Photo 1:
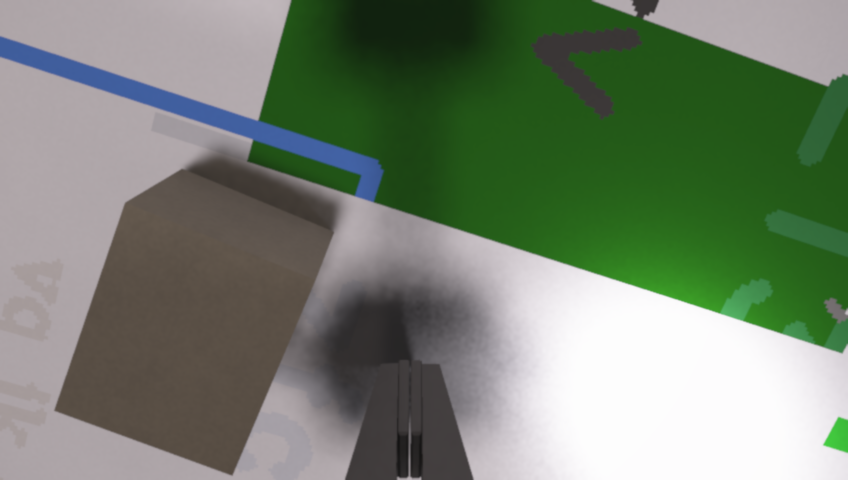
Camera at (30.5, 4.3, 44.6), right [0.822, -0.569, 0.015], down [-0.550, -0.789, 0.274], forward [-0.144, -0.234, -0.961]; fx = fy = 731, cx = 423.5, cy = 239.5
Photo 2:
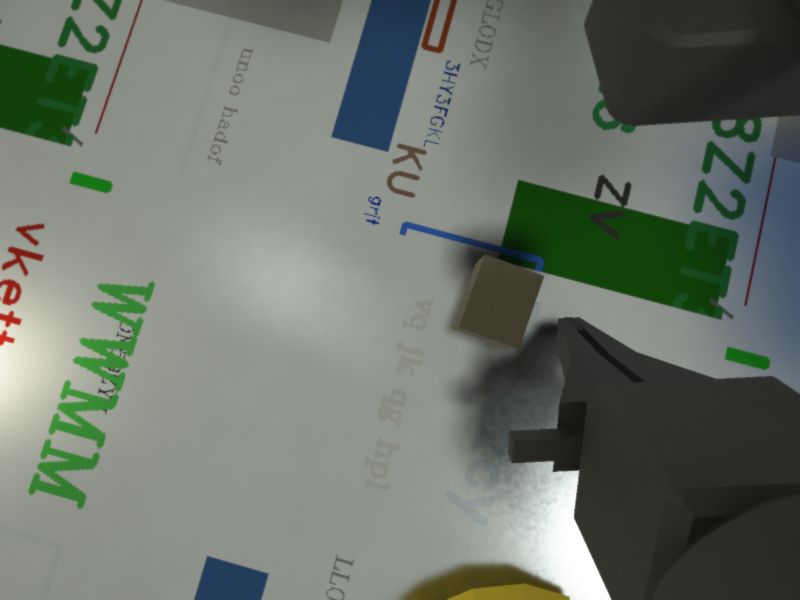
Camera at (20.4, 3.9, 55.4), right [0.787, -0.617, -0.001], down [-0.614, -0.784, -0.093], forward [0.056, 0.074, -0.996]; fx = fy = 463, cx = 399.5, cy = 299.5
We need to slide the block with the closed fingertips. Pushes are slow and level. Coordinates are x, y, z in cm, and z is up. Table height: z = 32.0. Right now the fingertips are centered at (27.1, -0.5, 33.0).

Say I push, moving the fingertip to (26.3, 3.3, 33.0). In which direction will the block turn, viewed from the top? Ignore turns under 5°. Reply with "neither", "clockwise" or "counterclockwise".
counterclockwise

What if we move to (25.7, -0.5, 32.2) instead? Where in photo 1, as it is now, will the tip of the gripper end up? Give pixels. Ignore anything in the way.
(350, 401)

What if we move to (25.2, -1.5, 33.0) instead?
(356, 476)

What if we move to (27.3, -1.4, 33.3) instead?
(446, 422)
